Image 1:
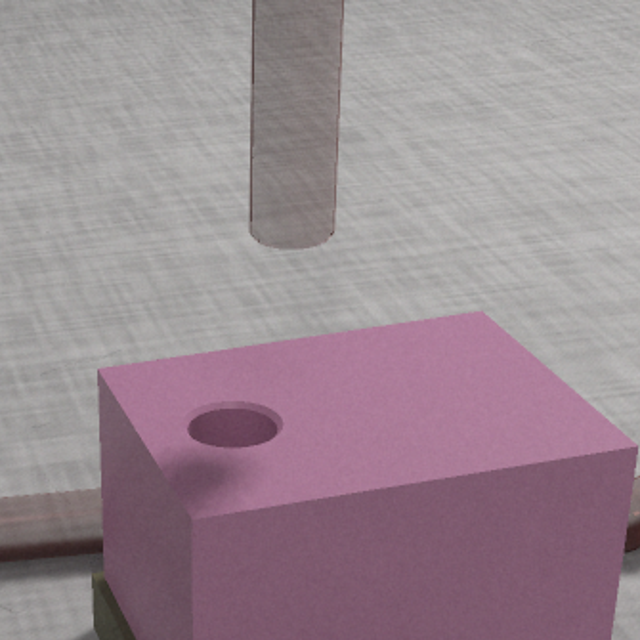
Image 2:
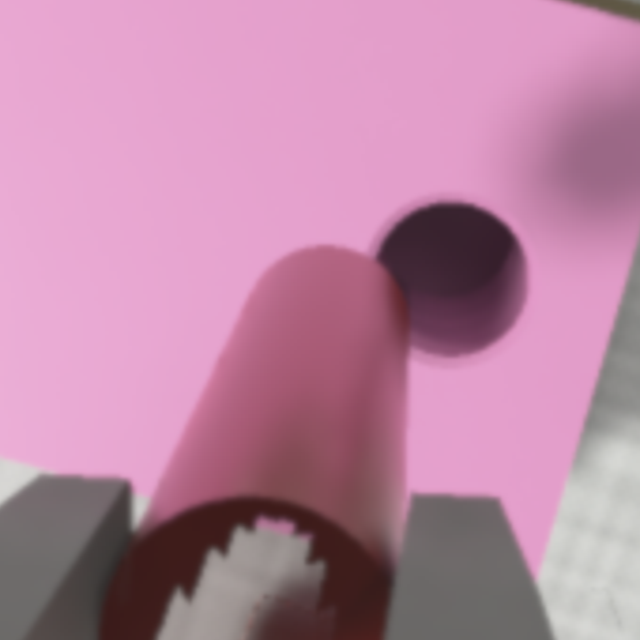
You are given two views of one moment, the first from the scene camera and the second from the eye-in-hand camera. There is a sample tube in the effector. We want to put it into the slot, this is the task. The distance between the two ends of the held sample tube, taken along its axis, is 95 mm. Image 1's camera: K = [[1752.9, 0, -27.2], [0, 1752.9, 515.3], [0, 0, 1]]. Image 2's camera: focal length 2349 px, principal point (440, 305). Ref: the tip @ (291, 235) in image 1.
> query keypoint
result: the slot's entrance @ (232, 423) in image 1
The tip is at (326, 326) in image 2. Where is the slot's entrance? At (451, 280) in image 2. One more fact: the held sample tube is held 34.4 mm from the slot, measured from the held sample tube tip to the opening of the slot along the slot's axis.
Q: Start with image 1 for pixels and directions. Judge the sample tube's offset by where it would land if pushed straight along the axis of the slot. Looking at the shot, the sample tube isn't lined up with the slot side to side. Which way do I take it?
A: Left
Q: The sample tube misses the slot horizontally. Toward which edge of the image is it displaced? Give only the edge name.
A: right
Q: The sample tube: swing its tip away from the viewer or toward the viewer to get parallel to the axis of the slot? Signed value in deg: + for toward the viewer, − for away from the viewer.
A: 0
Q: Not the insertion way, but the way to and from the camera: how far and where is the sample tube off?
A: 6.0 mm too far from the camera
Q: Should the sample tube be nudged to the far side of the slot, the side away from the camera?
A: No
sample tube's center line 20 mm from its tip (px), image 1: (294, 124)
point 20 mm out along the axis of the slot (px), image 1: (233, 324)
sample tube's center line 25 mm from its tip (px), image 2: (314, 378)
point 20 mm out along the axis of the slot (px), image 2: (453, 310)
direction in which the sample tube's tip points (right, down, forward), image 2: [-0.01, -0.15, 0.99]
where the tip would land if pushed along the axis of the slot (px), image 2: (339, 272)
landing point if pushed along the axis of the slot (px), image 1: (286, 409)
